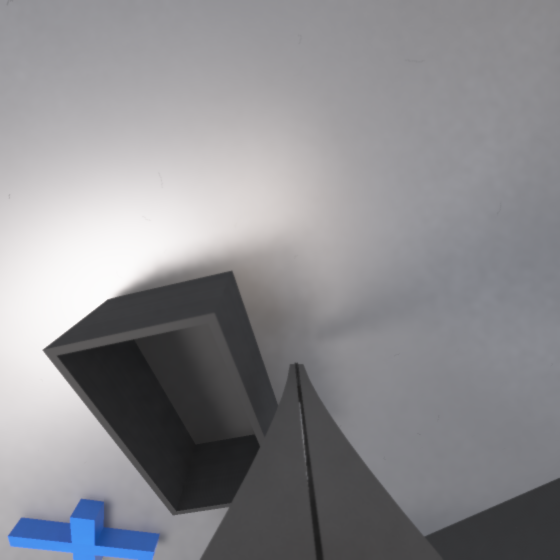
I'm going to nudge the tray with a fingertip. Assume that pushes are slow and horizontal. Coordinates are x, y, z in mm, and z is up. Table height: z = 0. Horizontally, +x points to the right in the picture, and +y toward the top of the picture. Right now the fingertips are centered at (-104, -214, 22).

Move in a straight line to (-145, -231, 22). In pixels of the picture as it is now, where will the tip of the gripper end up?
(224, 394)

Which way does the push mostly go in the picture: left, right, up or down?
left

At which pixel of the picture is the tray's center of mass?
(203, 393)

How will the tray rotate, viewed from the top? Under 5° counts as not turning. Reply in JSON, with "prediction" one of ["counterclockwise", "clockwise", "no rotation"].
{"prediction": "no rotation"}
